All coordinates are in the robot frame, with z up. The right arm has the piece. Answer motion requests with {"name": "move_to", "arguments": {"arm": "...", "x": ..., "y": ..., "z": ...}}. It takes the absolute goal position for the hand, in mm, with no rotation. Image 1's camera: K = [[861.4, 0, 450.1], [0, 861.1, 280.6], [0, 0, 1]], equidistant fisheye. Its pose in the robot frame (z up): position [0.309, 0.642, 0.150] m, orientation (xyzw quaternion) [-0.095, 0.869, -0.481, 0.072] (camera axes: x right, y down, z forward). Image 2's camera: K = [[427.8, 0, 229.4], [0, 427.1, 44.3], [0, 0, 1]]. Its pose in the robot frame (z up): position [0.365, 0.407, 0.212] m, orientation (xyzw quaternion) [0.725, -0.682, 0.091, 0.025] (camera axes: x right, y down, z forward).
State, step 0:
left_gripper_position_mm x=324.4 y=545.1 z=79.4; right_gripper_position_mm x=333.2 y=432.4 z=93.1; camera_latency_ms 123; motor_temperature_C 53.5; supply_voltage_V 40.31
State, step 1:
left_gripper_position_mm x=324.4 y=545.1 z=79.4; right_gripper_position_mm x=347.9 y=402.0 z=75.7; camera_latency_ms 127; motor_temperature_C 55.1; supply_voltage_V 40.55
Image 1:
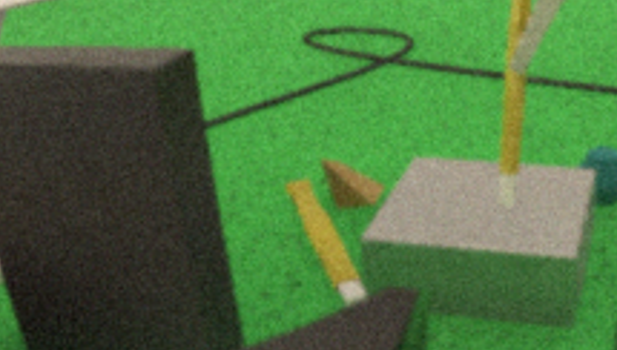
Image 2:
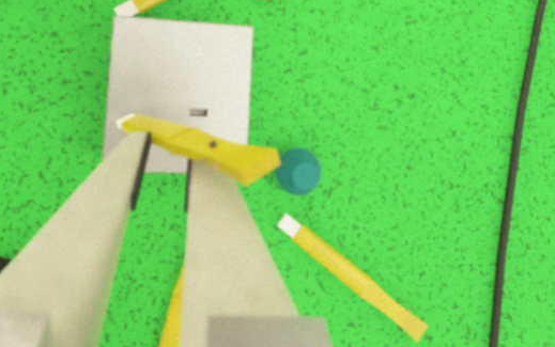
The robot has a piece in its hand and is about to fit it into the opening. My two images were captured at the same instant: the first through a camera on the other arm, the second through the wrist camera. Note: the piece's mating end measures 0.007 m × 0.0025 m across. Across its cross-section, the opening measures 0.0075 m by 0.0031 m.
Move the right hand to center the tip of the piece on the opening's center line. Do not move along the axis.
{"name": "move_to", "arguments": {"arm": "right", "x": 351.6, "y": 371.8, "z": 75.7}}
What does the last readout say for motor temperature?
55.1 C
